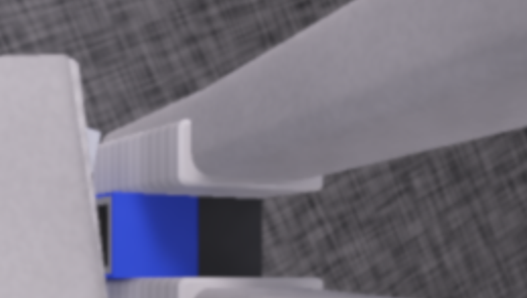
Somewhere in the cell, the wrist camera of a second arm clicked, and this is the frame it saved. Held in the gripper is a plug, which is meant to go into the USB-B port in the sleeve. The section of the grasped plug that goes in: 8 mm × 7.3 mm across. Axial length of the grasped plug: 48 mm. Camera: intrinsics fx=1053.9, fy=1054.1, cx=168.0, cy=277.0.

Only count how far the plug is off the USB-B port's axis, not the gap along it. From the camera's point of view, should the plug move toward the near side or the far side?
Toward the far side.
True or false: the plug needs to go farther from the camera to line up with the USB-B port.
True
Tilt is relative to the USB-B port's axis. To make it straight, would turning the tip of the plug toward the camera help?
Yes
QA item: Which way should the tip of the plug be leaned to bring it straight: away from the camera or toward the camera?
The tip should be leaned 14.2° toward the camera.
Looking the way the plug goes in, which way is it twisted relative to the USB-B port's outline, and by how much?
Clockwise, 17.6°
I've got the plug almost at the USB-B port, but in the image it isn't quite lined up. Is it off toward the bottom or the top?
top
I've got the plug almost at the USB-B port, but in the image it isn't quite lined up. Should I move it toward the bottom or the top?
bottom
